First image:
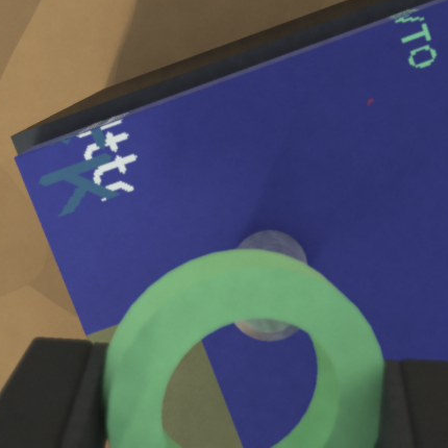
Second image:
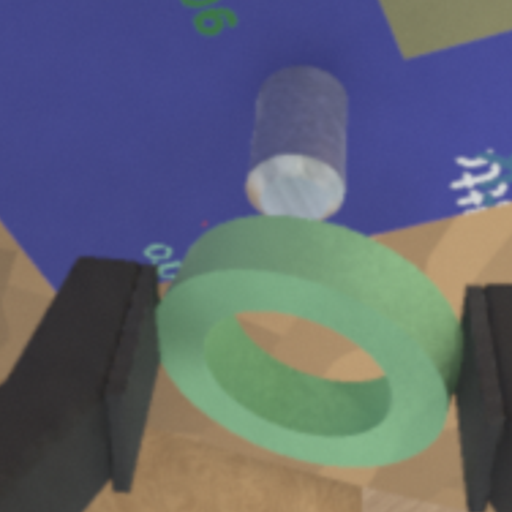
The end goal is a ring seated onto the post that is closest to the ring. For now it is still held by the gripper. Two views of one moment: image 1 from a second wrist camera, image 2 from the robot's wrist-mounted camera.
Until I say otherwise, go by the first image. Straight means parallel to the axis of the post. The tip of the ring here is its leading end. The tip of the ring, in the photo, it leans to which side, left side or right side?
left

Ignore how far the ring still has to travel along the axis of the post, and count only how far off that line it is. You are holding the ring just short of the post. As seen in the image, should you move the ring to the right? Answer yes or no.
Yes

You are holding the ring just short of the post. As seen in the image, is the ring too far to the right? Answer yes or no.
No

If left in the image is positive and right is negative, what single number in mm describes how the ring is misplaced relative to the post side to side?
+3 mm

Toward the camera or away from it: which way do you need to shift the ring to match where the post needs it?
Toward

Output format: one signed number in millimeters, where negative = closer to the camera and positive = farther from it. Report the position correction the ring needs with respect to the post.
-2
